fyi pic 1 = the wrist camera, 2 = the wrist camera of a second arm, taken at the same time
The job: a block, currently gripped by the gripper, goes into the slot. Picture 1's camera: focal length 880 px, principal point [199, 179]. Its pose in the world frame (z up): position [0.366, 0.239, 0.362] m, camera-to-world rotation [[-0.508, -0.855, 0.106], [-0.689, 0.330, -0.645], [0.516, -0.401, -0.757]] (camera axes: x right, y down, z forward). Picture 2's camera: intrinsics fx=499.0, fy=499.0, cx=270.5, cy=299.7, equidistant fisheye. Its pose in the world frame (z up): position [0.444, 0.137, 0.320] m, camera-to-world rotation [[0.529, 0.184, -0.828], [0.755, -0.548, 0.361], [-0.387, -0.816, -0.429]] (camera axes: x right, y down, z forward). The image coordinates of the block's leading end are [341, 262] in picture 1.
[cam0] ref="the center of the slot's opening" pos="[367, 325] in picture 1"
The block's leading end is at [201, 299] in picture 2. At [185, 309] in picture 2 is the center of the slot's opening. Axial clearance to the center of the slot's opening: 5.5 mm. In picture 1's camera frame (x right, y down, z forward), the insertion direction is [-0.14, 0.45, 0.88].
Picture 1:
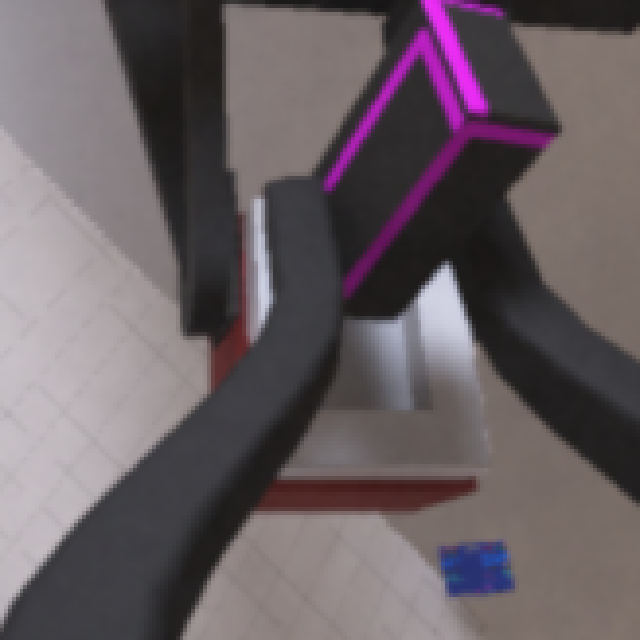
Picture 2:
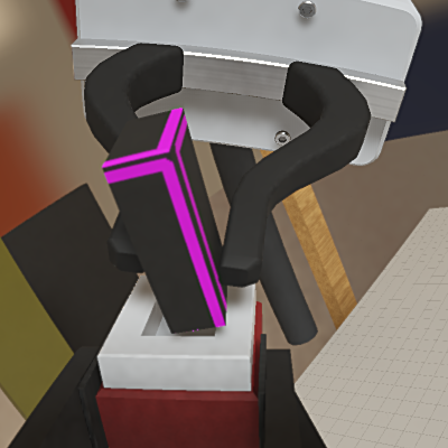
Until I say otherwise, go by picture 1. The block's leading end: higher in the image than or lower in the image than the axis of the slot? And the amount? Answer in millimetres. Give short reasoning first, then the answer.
Tip at [341, 262], slot at [367, 325]
Gap along the axis ≈ 5.5 mm
Pushed straight in, it lands at [329, 277]
Its miss has a component of 46.0 px up in the image
Scale that way ≈ 7.56 px/mm
Offset = 46.0 / 7.56 = 6.1 mm
Answer: Higher, 6.1 mm
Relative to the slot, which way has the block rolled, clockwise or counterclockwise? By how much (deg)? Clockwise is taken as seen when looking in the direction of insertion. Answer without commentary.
Counterclockwise, 1°
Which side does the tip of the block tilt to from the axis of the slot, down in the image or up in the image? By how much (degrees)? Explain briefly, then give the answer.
Tip at [341, 262]
30 mm back along its center line: [468, 85]
If it were straight, that would be at [434, 142]
The difference has a component of 69.7 px up in the image
At about 9.09 px/mm, that's 69.7 / 9.09 = 7.7 mm
Its tail end leans asin(7.7 / 30) = 15° that way, so its tip points down in the image
Answer: Down, 15°
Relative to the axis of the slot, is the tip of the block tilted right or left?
Left
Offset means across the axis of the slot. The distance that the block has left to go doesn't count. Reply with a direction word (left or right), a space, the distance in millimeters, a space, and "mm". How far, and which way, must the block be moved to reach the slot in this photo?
right 4.6 mm
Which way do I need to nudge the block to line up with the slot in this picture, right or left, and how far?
Right, 4.6 mm
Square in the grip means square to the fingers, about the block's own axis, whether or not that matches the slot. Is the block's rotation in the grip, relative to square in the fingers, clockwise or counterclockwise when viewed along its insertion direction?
Counterclockwise
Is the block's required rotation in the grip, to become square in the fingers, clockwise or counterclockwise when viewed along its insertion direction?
Clockwise
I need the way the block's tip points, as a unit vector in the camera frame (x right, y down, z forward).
[-0.30, 0.65, 0.70]
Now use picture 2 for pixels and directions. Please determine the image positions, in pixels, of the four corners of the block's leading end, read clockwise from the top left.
[180, 275], [228, 266], [226, 327], [172, 335]
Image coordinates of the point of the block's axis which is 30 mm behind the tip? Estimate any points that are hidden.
[152, 155]
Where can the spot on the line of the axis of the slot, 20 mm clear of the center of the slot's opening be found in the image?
[178, 214]
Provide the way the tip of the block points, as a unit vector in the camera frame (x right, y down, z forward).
[0.17, 0.73, 0.66]
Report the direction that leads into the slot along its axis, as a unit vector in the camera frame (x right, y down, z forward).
[0.00, 0.89, 0.46]
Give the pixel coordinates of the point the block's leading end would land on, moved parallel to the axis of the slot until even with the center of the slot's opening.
[203, 324]
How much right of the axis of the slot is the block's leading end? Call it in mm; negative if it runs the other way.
3.3
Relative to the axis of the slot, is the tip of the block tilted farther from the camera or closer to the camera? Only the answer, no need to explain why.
Farther
